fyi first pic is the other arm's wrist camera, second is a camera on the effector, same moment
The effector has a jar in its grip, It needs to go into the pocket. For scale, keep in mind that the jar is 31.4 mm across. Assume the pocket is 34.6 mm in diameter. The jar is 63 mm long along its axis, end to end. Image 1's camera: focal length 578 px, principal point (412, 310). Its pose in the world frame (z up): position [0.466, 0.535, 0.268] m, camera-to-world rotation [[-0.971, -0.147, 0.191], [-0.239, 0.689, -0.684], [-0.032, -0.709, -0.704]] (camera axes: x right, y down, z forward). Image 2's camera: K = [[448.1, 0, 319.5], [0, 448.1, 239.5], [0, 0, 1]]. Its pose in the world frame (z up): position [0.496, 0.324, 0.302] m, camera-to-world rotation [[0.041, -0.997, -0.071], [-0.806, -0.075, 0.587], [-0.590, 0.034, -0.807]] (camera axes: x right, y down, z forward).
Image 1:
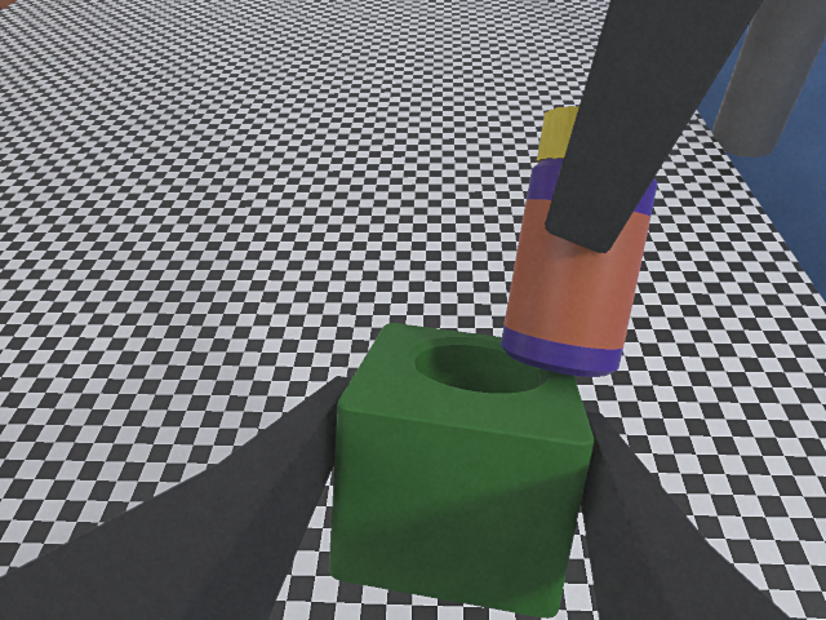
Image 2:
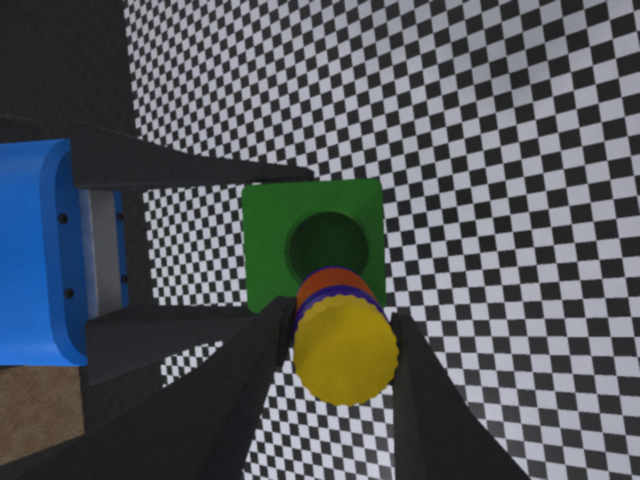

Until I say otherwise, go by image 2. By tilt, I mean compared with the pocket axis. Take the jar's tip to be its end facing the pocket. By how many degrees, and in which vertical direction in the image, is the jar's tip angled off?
2° up
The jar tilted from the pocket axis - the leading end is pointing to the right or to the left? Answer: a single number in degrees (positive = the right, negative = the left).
-10
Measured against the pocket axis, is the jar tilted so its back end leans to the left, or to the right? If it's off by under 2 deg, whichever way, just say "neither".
right
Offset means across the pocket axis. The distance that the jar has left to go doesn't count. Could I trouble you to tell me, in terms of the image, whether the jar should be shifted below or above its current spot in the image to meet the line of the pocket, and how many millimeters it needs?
Above, 20.8 mm
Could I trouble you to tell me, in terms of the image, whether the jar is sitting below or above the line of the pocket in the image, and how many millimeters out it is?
Below, 20.8 mm
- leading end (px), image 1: (557, 361)
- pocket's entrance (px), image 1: (478, 362)
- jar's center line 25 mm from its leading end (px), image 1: (574, 270)
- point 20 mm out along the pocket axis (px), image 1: (487, 291)
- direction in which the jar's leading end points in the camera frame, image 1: [-0.15, 0.98, 0.14]
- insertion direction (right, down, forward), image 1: [-0.09, 0.95, 0.30]
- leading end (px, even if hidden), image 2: (333, 301)
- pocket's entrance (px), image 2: (328, 252)
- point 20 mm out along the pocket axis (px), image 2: (321, 257)
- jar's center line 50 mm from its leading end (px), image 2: (342, 340)
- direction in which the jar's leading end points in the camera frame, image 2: [-0.03, -0.10, 0.99]
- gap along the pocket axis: 2.5 mm
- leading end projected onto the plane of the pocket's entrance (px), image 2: (333, 300)
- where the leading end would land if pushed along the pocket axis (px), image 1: (555, 370)
